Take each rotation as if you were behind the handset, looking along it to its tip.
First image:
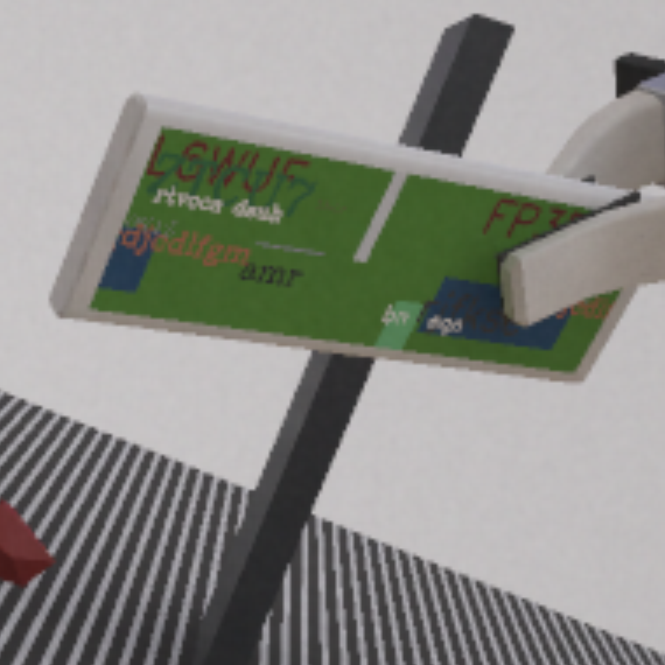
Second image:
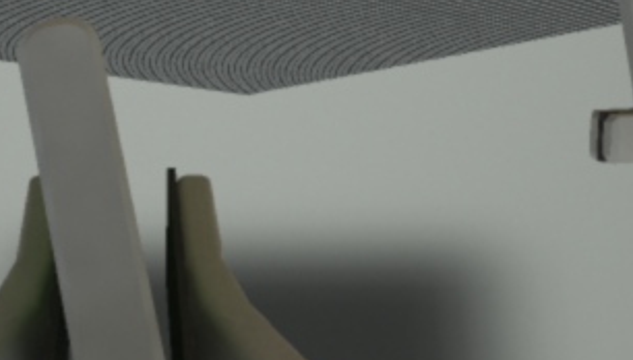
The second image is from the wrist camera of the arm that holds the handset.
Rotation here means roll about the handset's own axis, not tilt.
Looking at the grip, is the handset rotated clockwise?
no

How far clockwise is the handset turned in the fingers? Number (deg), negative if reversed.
-12
